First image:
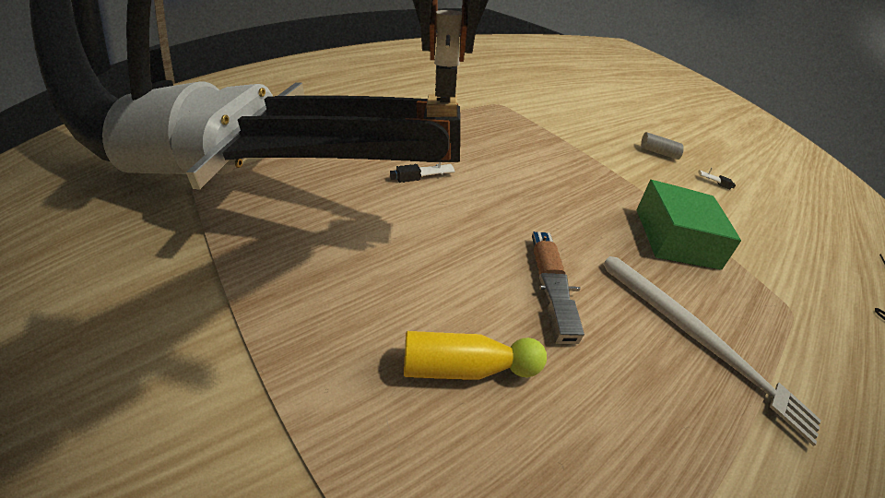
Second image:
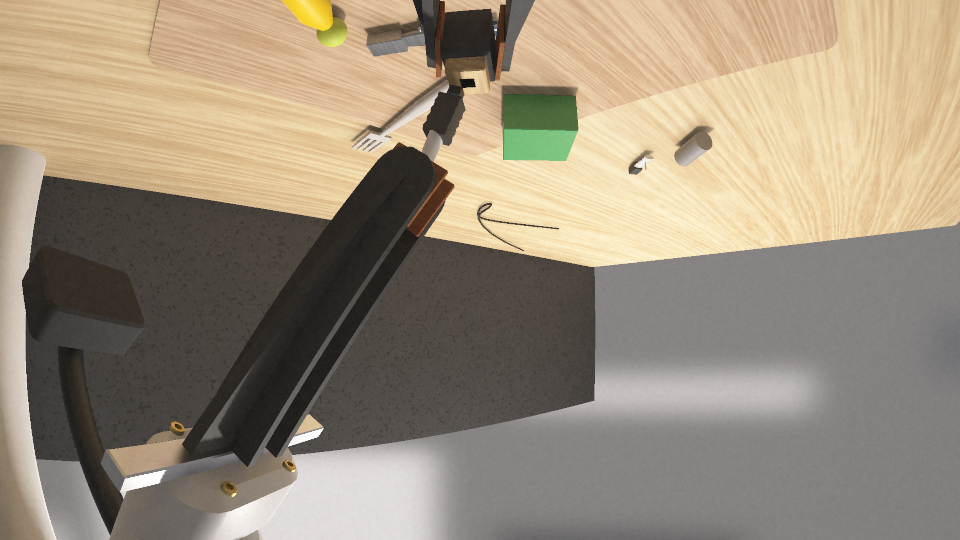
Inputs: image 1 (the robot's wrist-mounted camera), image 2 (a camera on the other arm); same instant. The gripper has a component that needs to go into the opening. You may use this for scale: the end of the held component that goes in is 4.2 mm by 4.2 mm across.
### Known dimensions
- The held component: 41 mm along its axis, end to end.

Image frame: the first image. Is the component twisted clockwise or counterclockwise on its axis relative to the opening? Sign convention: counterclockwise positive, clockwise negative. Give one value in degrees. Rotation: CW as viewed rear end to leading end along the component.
-1

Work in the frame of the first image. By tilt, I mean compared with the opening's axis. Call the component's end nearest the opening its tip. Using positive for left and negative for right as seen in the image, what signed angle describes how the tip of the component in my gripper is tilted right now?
3°

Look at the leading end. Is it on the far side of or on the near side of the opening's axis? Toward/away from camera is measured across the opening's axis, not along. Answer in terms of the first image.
Near side

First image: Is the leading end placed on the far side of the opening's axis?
No

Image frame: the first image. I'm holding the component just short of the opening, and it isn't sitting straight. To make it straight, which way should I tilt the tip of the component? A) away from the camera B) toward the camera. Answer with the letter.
B

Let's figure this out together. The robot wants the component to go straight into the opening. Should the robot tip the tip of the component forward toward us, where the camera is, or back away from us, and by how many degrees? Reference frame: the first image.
Forward toward us, 19 degrees.

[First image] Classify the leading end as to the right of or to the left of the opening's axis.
Right
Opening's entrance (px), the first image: (442,99)
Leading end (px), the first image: (445,99)
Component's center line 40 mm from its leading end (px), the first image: (449,15)
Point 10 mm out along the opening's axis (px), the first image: (441,76)
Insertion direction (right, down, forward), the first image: [0.01, 0.73, 0.68]
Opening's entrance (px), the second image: (467,83)
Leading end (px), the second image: (457,89)
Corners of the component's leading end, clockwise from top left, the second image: (450,84), (462,86), (464,94), (452,91)
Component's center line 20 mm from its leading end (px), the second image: (433,142)
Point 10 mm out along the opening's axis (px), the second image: (466,108)
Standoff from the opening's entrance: 1 mm
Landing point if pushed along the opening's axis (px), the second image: (457,86)
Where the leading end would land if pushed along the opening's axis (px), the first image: (445,101)

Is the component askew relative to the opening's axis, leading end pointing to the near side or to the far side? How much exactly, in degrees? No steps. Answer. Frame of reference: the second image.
Near side, 7 deg

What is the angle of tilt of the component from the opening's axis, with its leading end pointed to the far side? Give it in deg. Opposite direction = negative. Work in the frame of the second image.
-7
